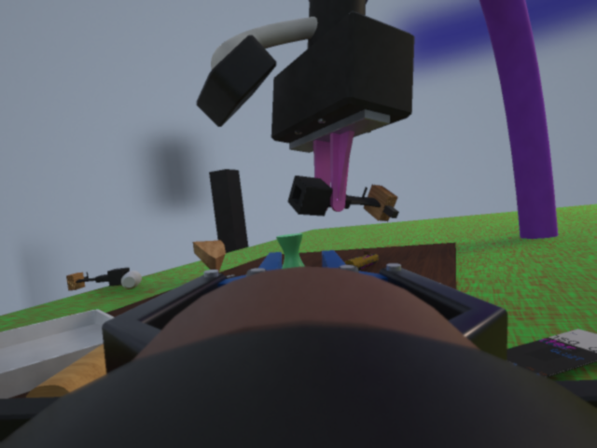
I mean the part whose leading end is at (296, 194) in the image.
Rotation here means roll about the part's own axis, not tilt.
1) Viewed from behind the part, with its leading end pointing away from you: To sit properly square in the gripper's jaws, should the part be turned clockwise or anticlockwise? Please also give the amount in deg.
29° clockwise
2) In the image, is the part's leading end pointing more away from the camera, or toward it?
toward
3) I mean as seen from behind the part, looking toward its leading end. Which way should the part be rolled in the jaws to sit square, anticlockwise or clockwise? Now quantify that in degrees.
29° clockwise
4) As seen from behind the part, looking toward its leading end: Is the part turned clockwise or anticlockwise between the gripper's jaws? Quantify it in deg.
29° anticlockwise
